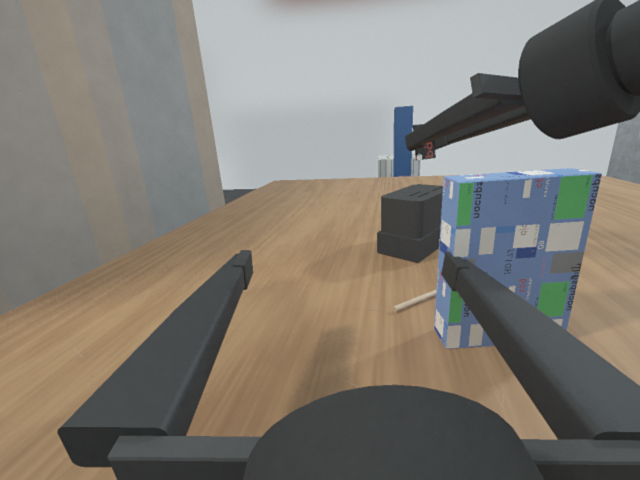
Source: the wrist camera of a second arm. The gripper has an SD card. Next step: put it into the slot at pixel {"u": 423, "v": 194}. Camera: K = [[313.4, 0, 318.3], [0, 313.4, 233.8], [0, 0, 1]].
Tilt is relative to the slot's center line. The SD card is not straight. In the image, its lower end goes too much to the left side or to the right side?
right

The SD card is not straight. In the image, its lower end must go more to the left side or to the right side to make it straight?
left

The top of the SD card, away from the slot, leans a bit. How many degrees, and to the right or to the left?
7° to the left

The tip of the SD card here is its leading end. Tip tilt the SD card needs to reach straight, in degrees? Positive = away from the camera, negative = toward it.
+7°
